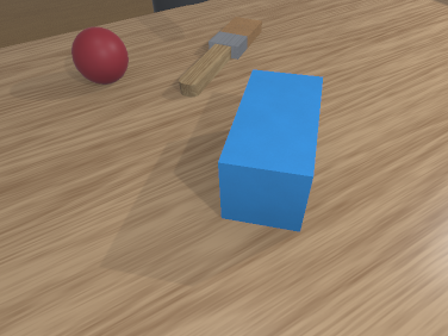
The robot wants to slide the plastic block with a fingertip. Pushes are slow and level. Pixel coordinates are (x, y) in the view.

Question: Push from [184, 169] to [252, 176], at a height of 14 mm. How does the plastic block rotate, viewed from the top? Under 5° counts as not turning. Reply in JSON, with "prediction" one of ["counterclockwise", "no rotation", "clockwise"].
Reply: {"prediction": "counterclockwise"}
